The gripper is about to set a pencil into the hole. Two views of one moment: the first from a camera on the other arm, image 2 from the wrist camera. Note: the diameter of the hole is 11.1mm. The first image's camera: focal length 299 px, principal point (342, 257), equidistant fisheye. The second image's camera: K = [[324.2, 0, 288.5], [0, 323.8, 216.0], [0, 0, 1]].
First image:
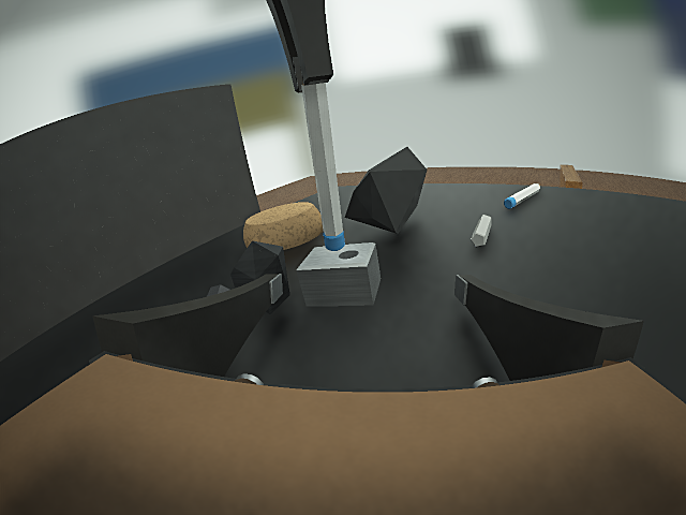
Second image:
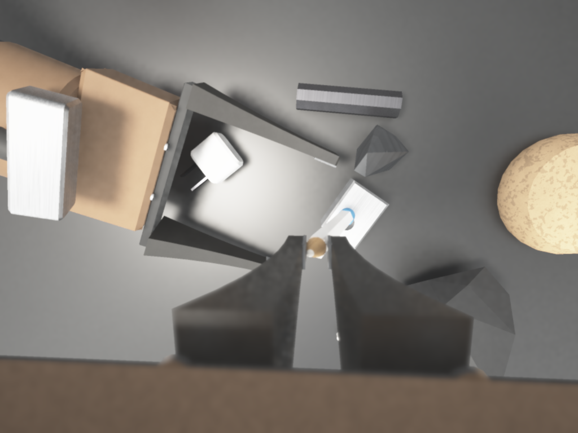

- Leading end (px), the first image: (335, 246)
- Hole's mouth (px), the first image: (348, 254)
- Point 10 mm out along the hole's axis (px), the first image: (345, 237)
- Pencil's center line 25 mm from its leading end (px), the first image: (329, 204)
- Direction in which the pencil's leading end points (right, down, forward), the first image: [0.10, 0.79, 0.60]
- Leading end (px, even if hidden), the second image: (347, 215)
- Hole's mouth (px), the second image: (346, 222)
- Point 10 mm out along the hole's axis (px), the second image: (347, 225)
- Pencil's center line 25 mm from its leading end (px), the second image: (340, 222)
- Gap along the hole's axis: 6.8 mm
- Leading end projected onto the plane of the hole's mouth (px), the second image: (346, 213)
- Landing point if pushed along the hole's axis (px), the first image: (337, 258)

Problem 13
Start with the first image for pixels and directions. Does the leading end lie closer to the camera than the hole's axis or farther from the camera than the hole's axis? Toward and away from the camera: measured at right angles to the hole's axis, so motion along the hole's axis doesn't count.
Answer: Closer

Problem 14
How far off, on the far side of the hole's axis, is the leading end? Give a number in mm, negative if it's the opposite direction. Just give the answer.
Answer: -1.8

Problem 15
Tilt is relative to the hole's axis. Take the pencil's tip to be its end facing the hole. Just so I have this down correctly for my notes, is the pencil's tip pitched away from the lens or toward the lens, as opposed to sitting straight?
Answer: Away

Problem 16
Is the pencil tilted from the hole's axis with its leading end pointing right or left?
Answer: Left

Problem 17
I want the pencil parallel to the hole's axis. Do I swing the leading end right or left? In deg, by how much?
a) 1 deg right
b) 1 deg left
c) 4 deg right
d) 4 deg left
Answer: c
